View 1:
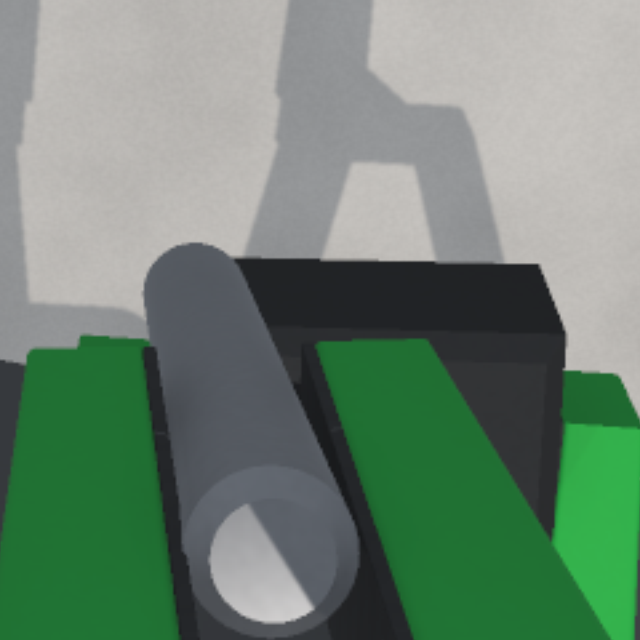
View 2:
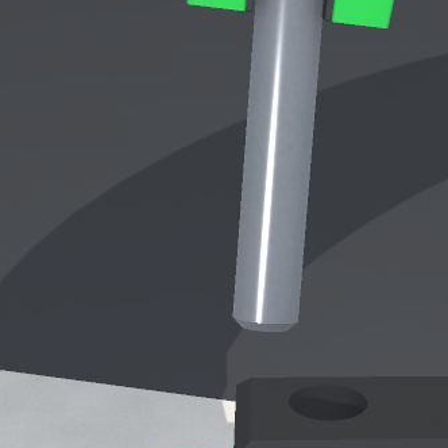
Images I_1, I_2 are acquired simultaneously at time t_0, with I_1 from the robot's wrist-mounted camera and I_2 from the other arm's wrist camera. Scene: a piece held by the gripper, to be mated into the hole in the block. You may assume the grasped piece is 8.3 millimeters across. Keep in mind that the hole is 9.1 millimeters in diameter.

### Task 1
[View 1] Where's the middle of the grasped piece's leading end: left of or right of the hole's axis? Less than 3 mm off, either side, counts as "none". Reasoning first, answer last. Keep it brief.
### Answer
Tip at (194, 291), hole at (278, 427)
Gap along the axis ≈ 3.5 mm
Pushed straight in, it lands at (194, 273)
Its miss has a component of 82.9 px left
Scale that way ≈ 12.03 px/mm
Offset = 82.9 / 12.03 = 6.9 mm
Final answer: Left
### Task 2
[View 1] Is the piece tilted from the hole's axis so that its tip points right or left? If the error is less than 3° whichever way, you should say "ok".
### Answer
Left
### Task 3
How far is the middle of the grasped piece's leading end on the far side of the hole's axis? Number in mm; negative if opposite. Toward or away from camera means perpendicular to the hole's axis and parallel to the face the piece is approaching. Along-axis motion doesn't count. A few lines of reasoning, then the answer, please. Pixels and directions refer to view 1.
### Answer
View 1: tip at (194, 291), hole at (278, 427)
View 2: tip at (264, 328), hole at (328, 402)
Let g be the gap along the axis, d the offset away from view 1's camera, and s the offset to the right in view 1
s ≈ -6.9 mm
In view 1 it looks -10.9 mm out along the axis: 0.48 g + 0.87 d + 0.04 s = -10.9
In view 2 it looks 9.1 mm out along the axis: 0.89 g - 0.45 d + 0.05 s = 9.1
Solving: g = 3.5 mm, d = -14.1 mm
Final answer: -14.1
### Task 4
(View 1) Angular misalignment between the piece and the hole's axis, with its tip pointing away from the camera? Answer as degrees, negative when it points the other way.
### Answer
+13
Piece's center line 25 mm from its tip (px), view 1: (215, 365)
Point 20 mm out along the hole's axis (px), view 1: (285, 561)
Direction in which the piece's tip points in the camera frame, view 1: [0.04, -0.06, 1.00]
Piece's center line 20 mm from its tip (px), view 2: (276, 170)
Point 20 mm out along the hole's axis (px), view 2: (332, 234)
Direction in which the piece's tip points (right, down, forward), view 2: [-0.08, 0.99, 0.11]
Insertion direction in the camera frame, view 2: [-0.01, 0.94, 0.34]
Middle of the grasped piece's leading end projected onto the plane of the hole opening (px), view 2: (264, 353)
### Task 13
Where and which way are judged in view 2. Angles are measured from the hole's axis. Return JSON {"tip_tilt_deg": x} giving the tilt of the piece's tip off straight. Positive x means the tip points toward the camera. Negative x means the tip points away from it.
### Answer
{"tip_tilt_deg": 14}
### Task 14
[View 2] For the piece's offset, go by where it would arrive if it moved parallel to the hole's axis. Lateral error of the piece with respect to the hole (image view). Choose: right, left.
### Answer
Left
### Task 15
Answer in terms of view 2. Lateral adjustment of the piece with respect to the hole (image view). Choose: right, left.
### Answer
Right
